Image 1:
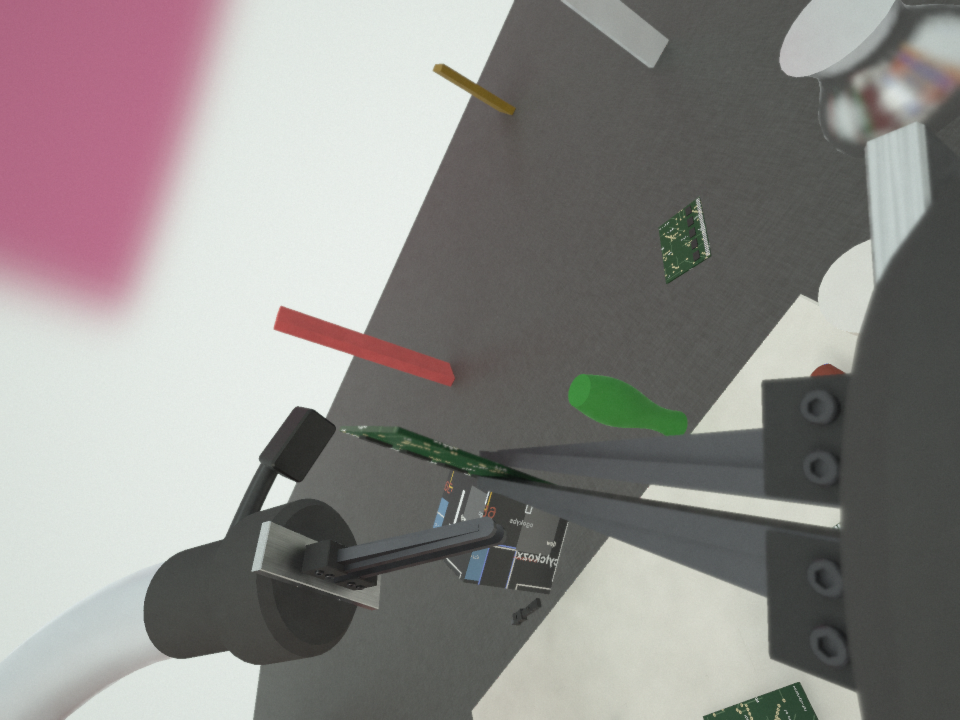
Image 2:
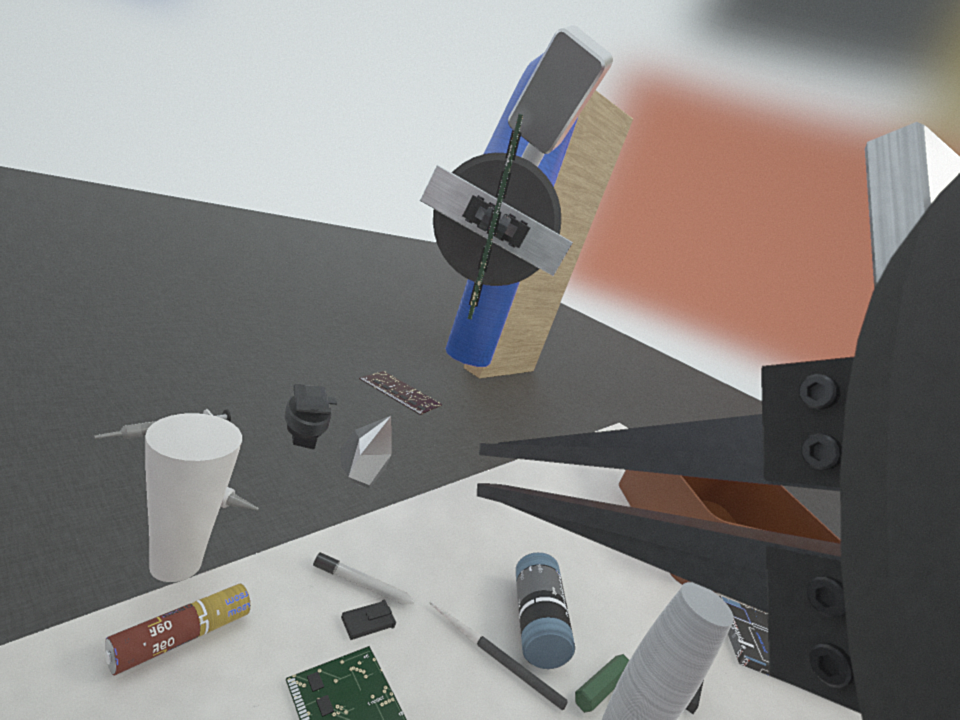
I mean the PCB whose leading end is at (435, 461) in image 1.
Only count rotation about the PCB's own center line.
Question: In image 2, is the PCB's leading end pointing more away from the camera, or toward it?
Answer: Toward
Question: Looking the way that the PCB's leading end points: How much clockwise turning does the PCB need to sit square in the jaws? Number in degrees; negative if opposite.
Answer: -14
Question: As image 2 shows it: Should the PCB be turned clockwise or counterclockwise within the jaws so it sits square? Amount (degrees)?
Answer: Clockwise, 14 degrees
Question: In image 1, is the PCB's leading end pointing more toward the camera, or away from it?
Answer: Away
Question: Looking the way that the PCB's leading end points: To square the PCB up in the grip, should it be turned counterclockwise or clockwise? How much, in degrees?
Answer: Counterclockwise, 14 degrees
